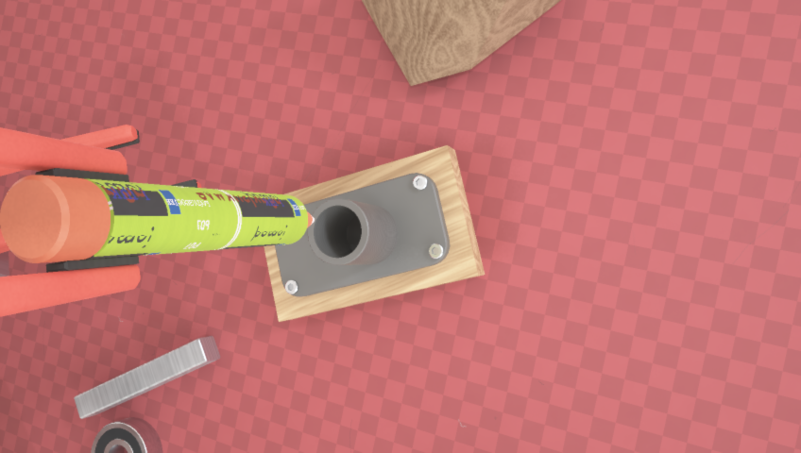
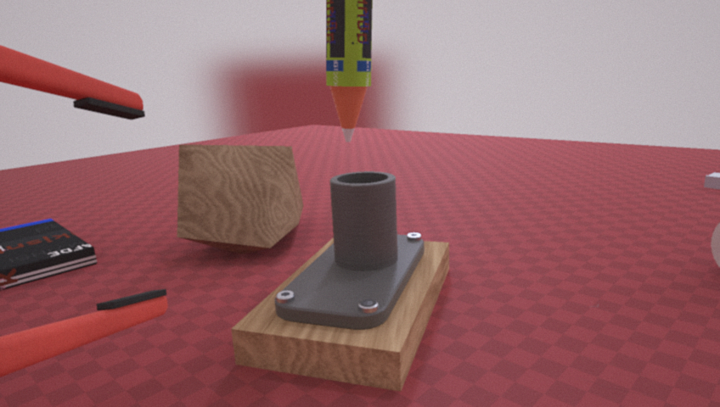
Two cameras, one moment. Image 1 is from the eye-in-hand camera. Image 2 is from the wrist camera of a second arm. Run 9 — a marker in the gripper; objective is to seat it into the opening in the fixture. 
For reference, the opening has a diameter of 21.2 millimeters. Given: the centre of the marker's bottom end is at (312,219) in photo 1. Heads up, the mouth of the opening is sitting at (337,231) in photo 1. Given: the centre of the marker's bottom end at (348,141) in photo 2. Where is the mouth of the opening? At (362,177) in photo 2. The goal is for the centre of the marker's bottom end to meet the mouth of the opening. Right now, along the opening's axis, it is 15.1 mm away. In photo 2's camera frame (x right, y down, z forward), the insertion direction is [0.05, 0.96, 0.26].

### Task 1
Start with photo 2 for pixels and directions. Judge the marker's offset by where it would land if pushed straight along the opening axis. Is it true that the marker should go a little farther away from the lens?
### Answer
Yes
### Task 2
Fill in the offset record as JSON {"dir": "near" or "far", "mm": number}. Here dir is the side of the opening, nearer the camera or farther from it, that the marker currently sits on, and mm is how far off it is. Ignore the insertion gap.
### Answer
{"dir": "near", "mm": 0.8}
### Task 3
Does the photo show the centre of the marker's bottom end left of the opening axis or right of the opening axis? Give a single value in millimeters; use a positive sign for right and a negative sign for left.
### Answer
-5.2
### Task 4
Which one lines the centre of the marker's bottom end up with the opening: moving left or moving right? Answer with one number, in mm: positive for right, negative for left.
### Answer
5.2
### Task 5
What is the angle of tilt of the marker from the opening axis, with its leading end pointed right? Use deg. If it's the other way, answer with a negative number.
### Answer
-4
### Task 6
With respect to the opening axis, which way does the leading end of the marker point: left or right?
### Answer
Left
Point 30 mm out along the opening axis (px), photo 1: (302,228)
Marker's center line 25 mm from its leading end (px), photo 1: (281,219)
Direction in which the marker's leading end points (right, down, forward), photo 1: [0.30, 0.00, 0.95]
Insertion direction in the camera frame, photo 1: [0.32, 0.06, 0.94]
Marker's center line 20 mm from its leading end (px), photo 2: (348,90)
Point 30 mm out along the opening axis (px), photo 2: (359,103)
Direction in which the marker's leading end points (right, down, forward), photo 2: [-0.02, 0.96, 0.27]
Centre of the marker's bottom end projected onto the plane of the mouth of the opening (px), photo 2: (350,178)
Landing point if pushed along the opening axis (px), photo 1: (329,221)
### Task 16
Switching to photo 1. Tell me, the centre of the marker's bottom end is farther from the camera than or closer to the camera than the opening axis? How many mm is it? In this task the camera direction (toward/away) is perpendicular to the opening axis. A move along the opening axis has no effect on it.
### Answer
3.8 mm farther
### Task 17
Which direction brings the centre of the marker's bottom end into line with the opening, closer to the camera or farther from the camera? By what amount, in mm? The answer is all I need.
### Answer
3.8 mm closer
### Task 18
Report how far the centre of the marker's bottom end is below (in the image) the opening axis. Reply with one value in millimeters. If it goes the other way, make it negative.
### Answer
-3.5
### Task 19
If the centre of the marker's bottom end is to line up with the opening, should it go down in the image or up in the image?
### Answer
Down
